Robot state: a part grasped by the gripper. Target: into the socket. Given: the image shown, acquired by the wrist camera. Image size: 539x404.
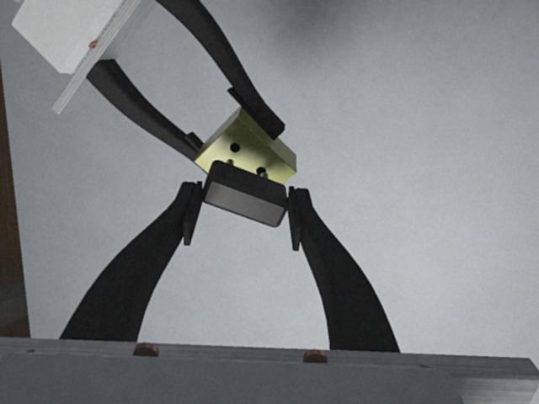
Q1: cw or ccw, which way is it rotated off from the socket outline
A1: ccw

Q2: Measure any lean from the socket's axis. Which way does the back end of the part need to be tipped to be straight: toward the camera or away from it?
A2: The back end needs to be tipped away from the camera.

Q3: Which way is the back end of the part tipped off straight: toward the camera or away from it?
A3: The back end is tipped toward the camera.

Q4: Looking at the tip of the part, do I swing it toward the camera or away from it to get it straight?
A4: Toward

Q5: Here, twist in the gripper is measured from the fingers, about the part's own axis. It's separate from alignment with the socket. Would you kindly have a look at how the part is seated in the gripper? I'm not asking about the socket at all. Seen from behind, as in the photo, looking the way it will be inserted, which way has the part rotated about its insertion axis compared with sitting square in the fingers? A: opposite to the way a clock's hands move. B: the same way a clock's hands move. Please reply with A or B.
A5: B

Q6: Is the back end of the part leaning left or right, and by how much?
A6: Right, 3°

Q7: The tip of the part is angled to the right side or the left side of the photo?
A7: It is angled to the left side.

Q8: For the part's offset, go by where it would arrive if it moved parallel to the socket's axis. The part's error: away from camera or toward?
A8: Away from the camera.
